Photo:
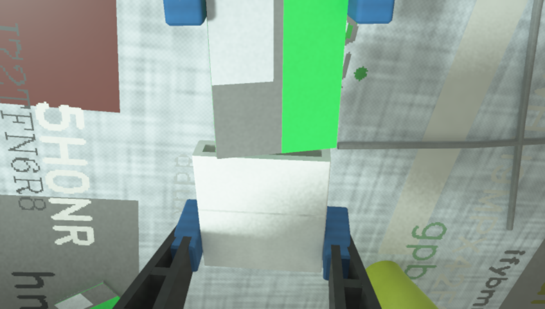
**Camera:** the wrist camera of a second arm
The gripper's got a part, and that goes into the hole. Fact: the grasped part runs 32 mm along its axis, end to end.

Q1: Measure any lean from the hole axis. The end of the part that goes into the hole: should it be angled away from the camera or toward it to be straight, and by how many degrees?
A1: Away from the camera, 3°
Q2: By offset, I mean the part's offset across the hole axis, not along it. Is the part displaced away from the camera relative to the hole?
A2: No
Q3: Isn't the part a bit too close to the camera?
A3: Yes
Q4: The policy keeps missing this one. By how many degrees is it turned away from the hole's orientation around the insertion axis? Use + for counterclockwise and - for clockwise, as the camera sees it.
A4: 16°
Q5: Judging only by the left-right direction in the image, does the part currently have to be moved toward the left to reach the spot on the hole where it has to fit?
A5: Yes
